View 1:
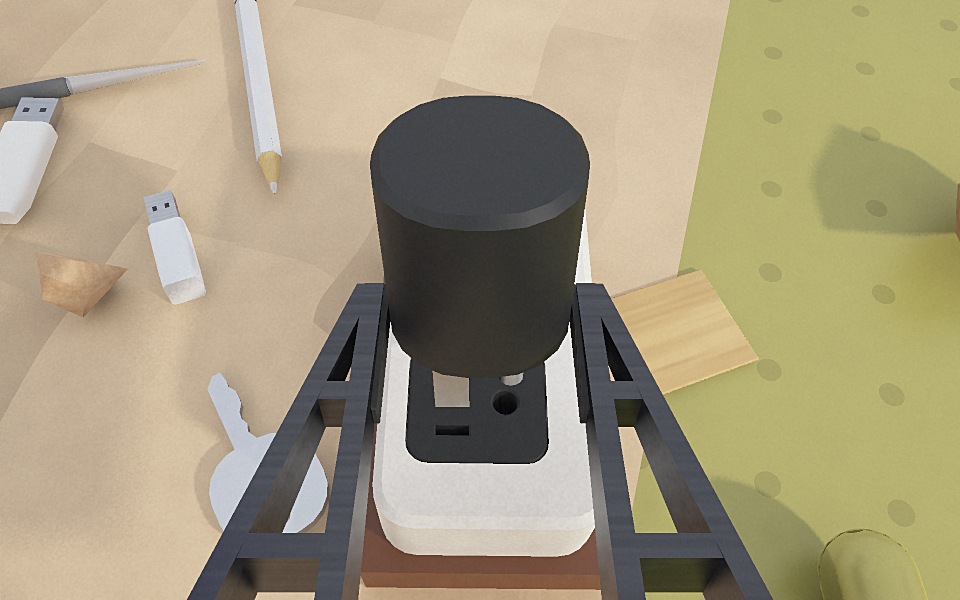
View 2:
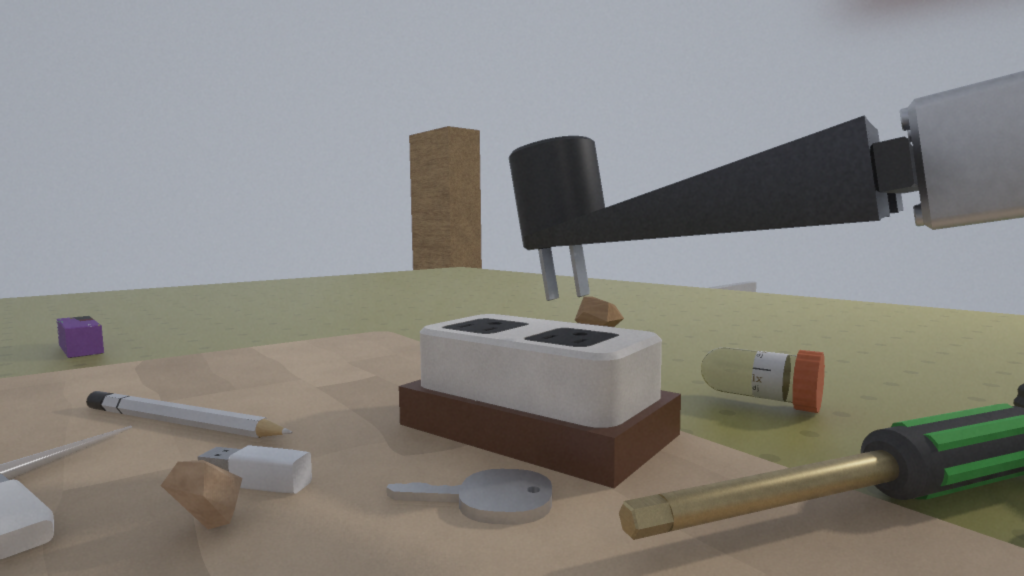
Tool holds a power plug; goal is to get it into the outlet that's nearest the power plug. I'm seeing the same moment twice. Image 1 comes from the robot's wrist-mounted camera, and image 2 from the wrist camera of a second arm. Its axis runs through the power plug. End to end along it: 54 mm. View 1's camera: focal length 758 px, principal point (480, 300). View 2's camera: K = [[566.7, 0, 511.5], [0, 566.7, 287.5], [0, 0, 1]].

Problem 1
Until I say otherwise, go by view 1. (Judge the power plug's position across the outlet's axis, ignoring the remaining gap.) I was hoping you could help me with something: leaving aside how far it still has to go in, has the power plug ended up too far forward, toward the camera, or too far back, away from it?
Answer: forward
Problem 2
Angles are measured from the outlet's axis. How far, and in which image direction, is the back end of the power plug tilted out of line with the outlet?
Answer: 3° to the left
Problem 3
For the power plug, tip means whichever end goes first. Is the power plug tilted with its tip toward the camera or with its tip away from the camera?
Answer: It's tilted 10° with its tip toward the camera.
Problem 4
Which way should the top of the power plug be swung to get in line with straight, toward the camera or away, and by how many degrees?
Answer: Toward the camera, 10°
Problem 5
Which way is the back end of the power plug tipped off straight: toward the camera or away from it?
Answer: The back end is tipped away from the camera.
